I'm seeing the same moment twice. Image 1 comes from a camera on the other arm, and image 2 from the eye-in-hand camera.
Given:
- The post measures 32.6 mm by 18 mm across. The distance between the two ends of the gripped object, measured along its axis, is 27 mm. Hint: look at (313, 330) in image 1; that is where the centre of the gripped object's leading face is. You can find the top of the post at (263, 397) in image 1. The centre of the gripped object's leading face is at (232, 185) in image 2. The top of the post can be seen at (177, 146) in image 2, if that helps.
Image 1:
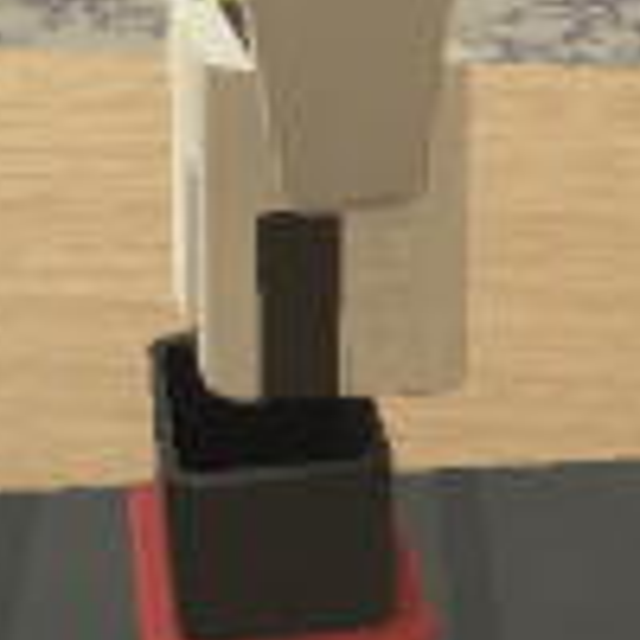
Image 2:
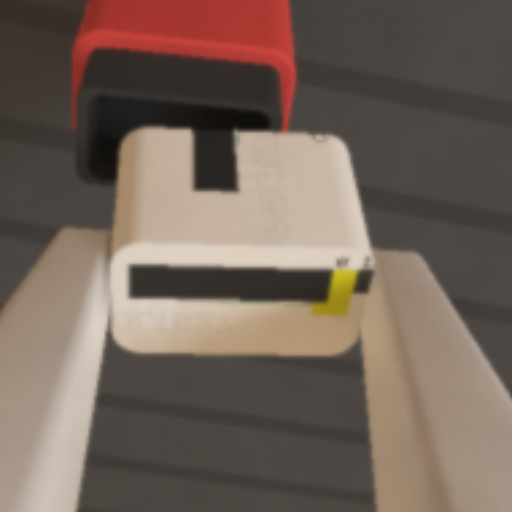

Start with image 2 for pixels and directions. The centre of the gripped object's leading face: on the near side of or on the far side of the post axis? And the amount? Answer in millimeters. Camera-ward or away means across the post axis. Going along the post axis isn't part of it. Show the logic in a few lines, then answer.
Image 2: leading end at (232, 185), post at (177, 146)
Image 1: leading end at (313, 330), post at (263, 397)
Let g be the gap along the axis, d the offset away from image 2's camera, and s the offset to the right in image 2
s ≈ 9.3 mm
In image 2 it looks 5.3 mm out along the axis: 0.53 g + 0.85 d - 0.05 s = 5.3
In image 1 it looks 5.6 mm out along the axis: 0.92 g + 0.04 d + 0.38 s = 5.6
Solving: g = 2.0 mm, d = 5.5 mm
Answer: 5.5 mm to the far side

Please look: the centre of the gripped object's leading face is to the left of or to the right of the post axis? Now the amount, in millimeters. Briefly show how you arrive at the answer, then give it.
Leading end at (232, 185), post at (177, 146)
Gap along the axis ≈ 1.9 mm
Pushed straight on, it lands at (232, 179)
Its miss has a component of 56.8 px right
Scale that way ≈ 6.13 px/mm
Offset = 56.8 / 6.13 = 9.3 mm
Answer: 9.3 mm right

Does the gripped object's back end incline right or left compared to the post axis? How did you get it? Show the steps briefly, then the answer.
Leading end at (232, 185)
20 mm back along its center line: (237, 268)
If it were straight, that would be at (231, 262)
The difference has a component of 7.4 px right
At about 6.79 px/mm, that's 7.4 / 6.79 = 1.1 mm
Its back end leans asin(1.1 / 20) = 3° that way, so its leading end points left
Answer: right

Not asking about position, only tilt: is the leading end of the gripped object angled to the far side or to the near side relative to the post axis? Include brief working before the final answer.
Leading end at (232, 185)
20 mm back along its center line: (237, 268)
If it were straight, that would be at (231, 262)
The difference has a component of 5.9 px to the far side
At about 5.28 px/mm, that's 5.9 / 5.28 = 1.1 mm
Its back end leans asin(1.1 / 20) = 3° that way, so its leading end points to the near side
Answer: near side

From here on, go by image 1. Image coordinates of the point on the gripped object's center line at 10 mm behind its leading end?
(313, 219)

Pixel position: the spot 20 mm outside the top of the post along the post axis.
(250, 170)

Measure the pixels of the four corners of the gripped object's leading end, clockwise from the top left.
(170, 276), (400, 266), (477, 391), (211, 405)

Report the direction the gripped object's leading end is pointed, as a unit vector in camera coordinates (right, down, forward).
[-0.02, 0.97, 0.26]

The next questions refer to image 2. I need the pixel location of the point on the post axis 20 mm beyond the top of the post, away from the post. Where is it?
(169, 219)

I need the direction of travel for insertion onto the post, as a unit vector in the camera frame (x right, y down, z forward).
[0.00, -0.64, 0.77]

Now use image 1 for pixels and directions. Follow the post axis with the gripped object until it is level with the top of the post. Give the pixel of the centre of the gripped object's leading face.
(314, 350)

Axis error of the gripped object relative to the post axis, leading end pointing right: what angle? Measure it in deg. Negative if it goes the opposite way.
-3

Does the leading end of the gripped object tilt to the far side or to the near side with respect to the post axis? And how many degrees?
3° to the near side

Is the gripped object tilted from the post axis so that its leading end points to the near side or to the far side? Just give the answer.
near side
